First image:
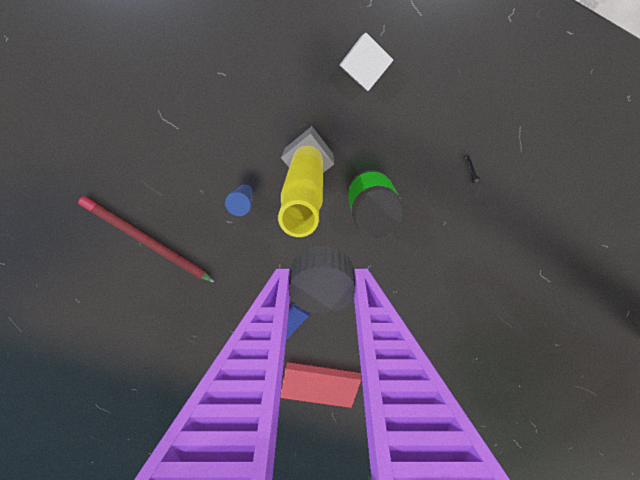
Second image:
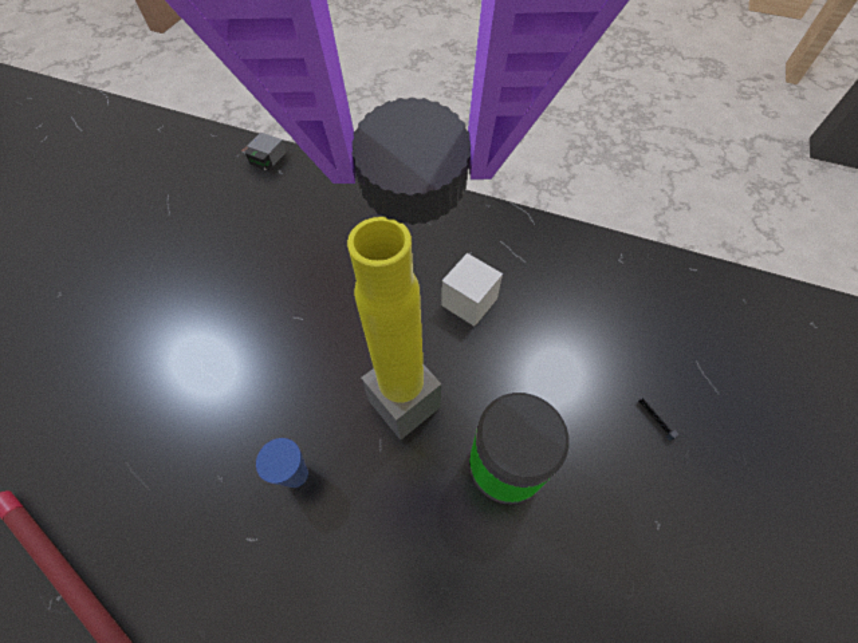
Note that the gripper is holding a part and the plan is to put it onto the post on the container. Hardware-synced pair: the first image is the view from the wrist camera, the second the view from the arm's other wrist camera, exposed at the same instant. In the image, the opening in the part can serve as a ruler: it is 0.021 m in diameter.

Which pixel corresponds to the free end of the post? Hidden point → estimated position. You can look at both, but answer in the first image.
(298, 219)
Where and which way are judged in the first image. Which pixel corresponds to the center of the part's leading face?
(322, 270)
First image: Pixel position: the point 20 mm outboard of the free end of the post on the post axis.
(295, 238)
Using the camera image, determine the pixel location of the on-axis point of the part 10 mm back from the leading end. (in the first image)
(322, 288)
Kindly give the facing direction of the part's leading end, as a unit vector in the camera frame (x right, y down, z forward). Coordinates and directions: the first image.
[0.00, -0.60, 0.80]
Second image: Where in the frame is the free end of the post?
(379, 240)
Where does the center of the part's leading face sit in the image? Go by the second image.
(413, 177)
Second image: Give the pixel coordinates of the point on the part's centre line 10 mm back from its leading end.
(411, 149)
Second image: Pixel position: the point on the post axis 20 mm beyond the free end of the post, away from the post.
(371, 192)
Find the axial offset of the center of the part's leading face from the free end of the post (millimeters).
33 mm
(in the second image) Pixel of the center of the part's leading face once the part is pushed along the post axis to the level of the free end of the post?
(417, 261)
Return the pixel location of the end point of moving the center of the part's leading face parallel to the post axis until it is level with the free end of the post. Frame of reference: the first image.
(322, 235)
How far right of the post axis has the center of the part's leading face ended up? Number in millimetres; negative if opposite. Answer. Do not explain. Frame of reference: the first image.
12
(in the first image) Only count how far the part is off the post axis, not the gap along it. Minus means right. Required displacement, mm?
12 mm
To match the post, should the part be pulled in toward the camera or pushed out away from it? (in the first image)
Pulled in
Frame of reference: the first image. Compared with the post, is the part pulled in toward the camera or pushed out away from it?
Pushed out
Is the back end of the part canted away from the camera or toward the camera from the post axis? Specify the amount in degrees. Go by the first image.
away, 11 degrees
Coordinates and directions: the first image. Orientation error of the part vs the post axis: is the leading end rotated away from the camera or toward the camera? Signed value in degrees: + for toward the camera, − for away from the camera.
11
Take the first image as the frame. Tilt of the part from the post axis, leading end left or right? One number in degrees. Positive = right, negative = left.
-1
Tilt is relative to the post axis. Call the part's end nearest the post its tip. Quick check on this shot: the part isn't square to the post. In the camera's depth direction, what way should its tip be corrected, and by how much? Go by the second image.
Toward the camera, 11°
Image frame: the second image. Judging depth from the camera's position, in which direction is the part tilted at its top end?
Toward the camera's position
